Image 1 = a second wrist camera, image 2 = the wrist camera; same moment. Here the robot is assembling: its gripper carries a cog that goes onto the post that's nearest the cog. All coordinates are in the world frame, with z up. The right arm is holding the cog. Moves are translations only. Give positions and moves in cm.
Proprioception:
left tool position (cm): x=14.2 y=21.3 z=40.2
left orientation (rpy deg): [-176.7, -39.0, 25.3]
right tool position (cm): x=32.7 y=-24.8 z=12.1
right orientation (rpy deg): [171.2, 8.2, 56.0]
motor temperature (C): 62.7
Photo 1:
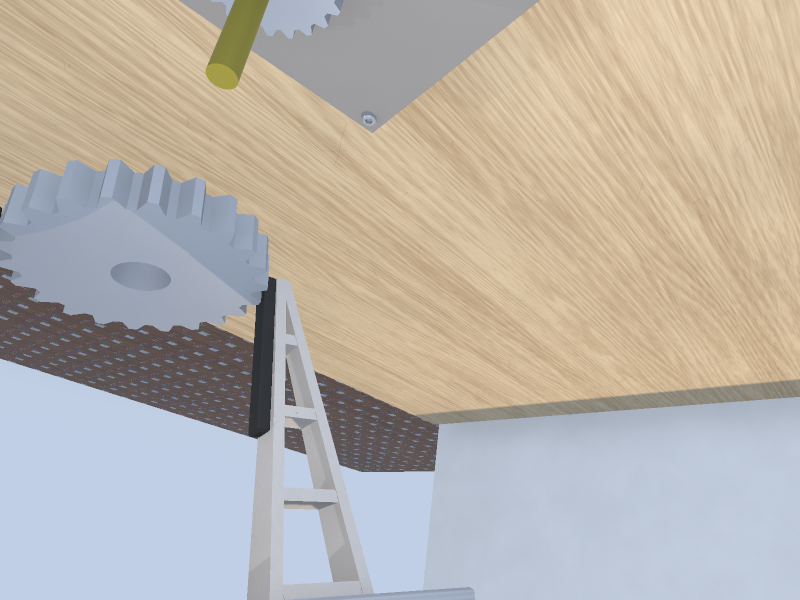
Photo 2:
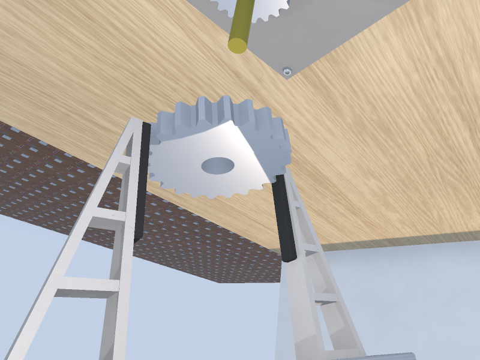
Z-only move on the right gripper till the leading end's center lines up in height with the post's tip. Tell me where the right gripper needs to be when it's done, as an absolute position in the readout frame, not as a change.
x=32.7 y=-24.8 z=7.5
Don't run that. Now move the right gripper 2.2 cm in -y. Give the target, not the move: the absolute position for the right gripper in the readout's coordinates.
x=32.7 y=-27.0 z=12.1
